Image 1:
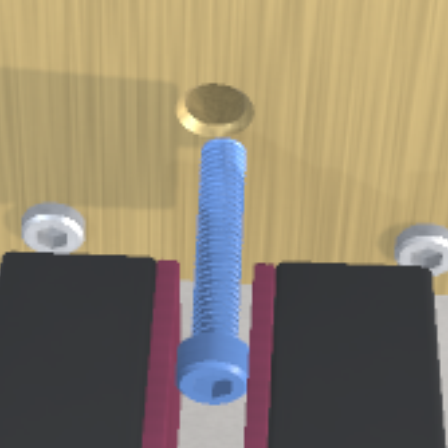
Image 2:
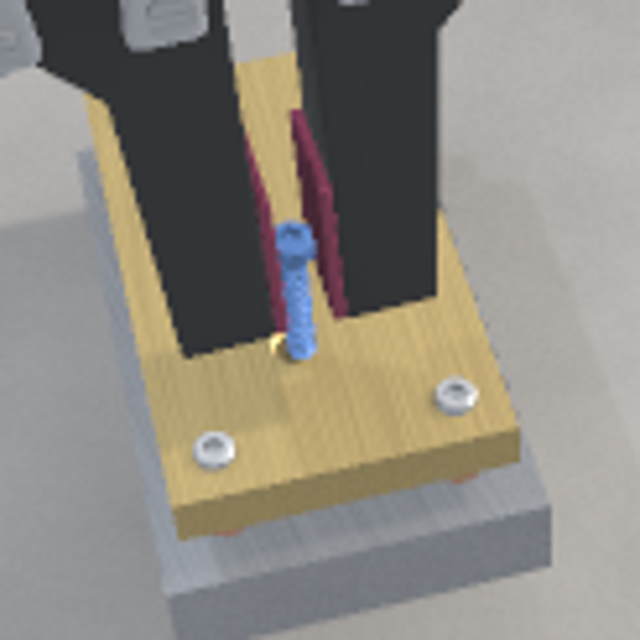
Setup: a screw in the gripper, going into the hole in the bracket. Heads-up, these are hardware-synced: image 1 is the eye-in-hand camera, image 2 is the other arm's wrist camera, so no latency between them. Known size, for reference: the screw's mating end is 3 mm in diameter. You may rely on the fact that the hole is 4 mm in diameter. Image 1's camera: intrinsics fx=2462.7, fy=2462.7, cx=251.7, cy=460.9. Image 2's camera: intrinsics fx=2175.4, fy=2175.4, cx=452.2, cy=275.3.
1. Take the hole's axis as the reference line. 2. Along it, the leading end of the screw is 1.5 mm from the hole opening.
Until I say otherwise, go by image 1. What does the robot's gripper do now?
Tilt the screw's tail end 2.6° to the near side, pivoting on its tip. Shift the screw 1 mm left and 2 mm to the near side. Then push it straight in.
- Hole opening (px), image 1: (215, 110)
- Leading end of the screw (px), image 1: (223, 150)
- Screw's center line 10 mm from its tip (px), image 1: (217, 273)
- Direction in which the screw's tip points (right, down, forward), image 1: [0.03, -0.85, 0.53]
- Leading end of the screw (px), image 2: (302, 350)
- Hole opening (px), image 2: (293, 345)
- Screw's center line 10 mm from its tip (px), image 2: (295, 291)
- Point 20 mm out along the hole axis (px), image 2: (274, 218)
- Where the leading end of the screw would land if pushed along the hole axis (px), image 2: (303, 358)
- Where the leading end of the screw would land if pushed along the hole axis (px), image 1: (224, 134)

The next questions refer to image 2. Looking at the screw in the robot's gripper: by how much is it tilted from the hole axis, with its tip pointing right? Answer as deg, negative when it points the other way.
-1.1
